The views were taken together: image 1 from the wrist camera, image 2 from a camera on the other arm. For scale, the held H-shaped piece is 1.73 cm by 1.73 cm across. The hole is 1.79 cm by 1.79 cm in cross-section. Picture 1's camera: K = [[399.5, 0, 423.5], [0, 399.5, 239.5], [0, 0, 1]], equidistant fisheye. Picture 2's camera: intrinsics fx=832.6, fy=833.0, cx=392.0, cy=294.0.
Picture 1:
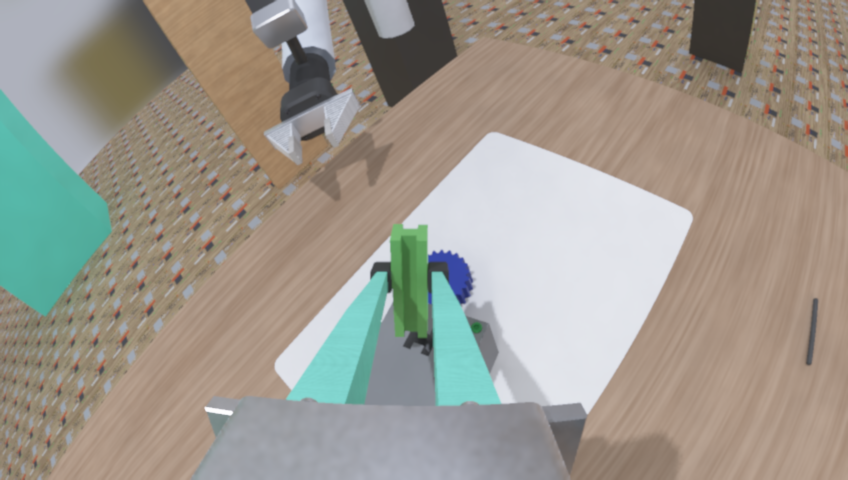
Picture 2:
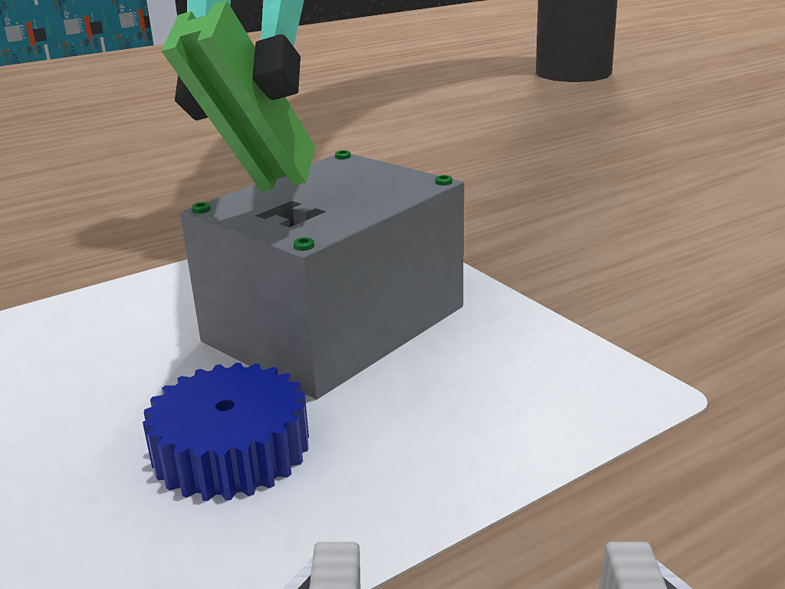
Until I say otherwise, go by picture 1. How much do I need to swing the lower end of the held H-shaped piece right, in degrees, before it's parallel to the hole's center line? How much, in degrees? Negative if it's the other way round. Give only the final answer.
14
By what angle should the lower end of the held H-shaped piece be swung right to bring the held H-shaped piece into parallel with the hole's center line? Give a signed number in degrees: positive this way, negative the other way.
14
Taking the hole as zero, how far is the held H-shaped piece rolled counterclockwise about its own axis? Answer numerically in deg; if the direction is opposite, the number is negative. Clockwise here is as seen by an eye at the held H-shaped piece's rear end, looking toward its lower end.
28
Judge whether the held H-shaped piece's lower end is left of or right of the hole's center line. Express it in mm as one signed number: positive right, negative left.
-1
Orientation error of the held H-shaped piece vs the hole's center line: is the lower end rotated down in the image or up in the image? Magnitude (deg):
26 degrees down
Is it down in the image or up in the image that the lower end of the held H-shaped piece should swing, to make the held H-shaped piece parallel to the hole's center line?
up
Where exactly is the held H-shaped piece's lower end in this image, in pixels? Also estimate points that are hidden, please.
[411, 326]
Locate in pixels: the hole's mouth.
[421, 338]
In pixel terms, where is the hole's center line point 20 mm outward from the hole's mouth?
[411, 325]
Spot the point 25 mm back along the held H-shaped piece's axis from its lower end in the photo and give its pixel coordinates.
[410, 290]
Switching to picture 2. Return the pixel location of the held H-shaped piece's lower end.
[288, 169]
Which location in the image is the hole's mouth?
[290, 213]
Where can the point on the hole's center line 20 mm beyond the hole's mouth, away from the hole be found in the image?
[285, 158]
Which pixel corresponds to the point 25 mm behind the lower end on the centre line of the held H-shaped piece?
[252, 114]
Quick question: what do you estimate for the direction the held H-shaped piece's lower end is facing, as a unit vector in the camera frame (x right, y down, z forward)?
[0.37, 0.59, 0.72]
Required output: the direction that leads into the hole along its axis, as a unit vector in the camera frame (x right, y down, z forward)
[0.03, 0.89, 0.46]
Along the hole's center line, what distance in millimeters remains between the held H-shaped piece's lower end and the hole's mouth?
17 mm
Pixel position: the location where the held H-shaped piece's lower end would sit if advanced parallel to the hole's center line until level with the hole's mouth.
[292, 214]
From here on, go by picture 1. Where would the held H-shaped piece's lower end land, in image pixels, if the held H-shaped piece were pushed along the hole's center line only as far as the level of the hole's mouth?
[420, 337]
